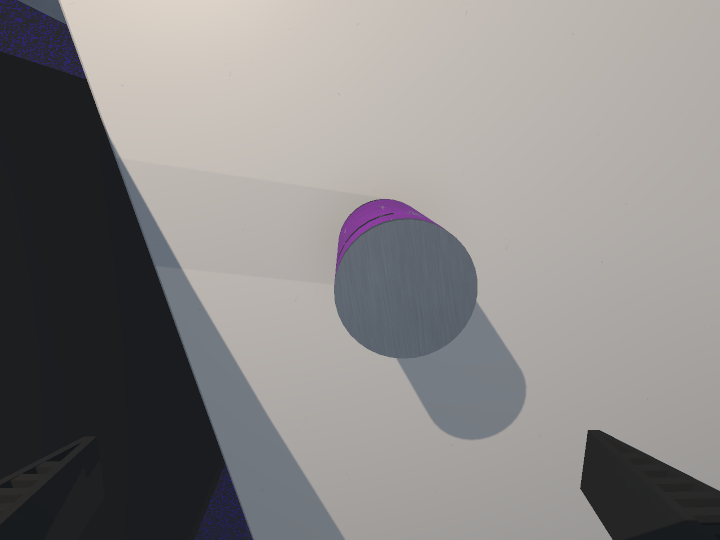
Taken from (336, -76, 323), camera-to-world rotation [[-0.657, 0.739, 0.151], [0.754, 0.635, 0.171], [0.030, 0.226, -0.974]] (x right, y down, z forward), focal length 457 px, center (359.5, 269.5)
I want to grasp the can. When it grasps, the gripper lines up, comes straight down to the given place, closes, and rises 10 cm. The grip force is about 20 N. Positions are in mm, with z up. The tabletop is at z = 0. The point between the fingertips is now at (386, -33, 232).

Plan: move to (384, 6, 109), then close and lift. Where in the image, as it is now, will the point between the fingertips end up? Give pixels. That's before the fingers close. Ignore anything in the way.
(406, 349)

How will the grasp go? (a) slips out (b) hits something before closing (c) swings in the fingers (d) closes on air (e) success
a

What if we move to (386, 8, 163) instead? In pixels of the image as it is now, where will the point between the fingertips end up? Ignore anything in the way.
(426, 410)

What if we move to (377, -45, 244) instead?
(328, 437)

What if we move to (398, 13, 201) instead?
(430, 507)
